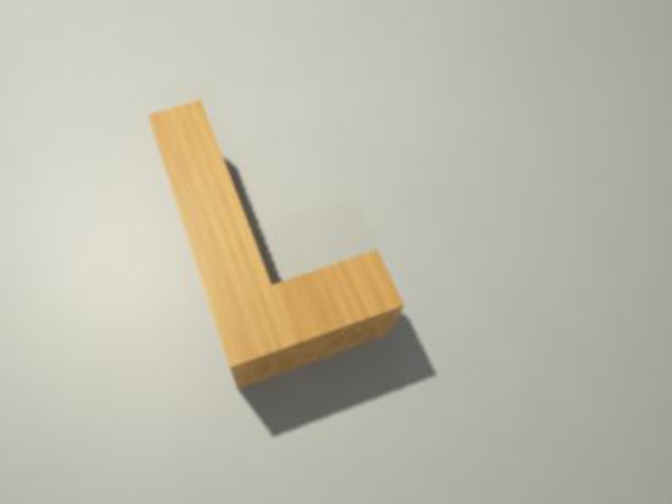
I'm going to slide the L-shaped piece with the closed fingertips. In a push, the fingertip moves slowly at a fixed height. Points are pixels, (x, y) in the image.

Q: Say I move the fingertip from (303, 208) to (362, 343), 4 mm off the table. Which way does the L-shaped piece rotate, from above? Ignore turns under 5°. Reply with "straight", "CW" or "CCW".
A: CW
